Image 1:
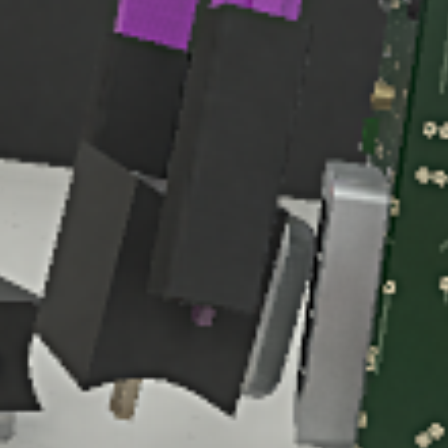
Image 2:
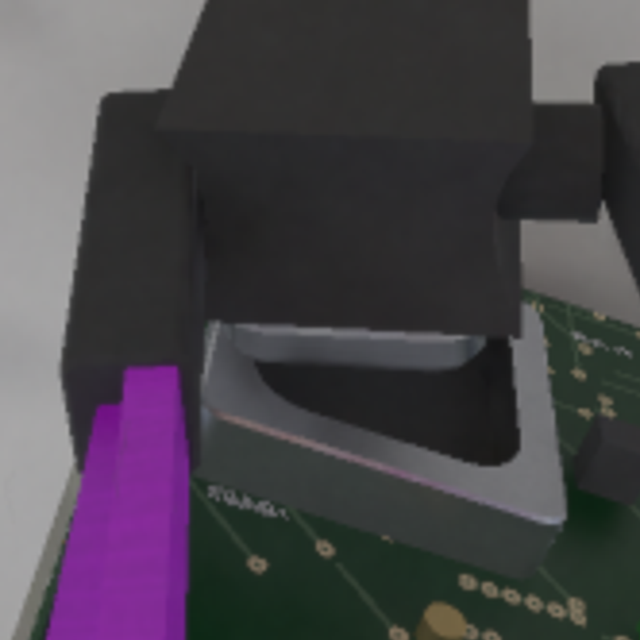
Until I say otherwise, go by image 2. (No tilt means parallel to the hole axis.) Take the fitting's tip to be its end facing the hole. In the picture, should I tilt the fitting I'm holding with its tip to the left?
Yes

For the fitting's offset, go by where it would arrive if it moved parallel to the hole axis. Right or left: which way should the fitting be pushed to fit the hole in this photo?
It should be pushed to the right.

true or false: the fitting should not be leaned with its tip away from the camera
true

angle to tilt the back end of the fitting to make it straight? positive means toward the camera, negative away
-11°

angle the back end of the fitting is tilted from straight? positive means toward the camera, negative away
+11°

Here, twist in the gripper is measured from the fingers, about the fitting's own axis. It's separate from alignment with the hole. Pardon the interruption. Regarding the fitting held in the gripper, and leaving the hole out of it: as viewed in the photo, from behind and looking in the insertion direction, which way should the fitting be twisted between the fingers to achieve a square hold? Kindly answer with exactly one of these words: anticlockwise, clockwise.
anticlockwise

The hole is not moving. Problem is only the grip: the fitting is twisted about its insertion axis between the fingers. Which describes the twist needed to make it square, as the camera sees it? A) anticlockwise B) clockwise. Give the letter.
A

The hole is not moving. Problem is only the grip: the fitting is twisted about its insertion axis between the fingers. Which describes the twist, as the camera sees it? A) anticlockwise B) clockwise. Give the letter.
B
